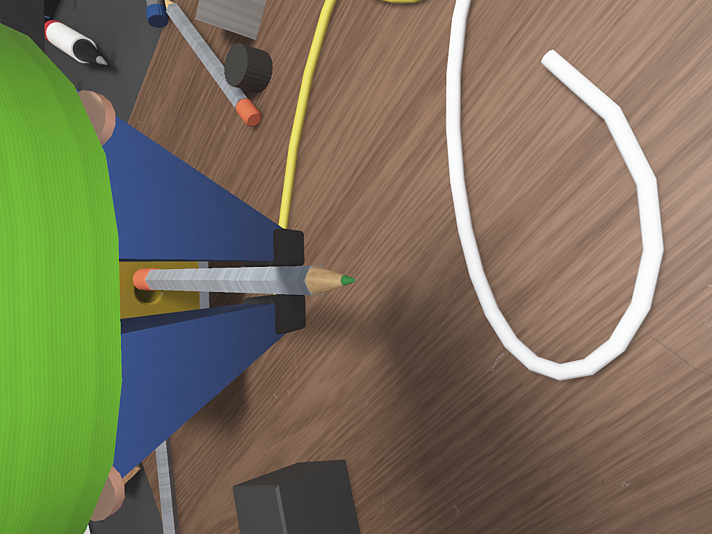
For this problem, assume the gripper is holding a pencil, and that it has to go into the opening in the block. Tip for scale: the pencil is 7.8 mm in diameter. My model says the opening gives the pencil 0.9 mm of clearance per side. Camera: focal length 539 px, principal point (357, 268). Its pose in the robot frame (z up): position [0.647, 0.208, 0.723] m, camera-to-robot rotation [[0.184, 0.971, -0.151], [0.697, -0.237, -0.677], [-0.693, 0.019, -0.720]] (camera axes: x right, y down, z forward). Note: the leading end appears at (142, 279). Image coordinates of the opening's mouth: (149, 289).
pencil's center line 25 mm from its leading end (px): (175, 279)
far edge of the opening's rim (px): (161, 289)
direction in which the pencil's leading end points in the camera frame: [-0.71, 0.01, 0.71]
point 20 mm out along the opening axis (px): (176, 290)
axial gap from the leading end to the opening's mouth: 1.6 mm
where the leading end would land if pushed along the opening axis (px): (140, 279)
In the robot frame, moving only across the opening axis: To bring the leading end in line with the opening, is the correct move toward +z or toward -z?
-z
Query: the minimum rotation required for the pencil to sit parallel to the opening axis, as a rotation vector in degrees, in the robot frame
[-1, 0, 0]
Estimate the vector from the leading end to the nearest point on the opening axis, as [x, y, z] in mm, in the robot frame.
[3.8, -0.9, -3.1]
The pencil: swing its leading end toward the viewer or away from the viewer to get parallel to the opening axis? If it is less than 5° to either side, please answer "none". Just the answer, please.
none
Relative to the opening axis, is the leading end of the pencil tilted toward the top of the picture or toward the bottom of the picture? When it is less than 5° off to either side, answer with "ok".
ok
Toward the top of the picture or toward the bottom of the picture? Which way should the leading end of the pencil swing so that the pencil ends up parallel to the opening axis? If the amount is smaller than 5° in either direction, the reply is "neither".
neither
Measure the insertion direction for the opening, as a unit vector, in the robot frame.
[-0.22, -0.98, 0.00]
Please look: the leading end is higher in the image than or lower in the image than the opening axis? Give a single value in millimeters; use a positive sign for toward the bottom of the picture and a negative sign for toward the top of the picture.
-3.7
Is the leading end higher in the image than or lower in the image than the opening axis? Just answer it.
higher
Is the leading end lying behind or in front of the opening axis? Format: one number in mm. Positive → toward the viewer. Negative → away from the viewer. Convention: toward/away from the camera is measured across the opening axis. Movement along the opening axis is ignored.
3.3
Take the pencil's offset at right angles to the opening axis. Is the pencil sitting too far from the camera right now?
No
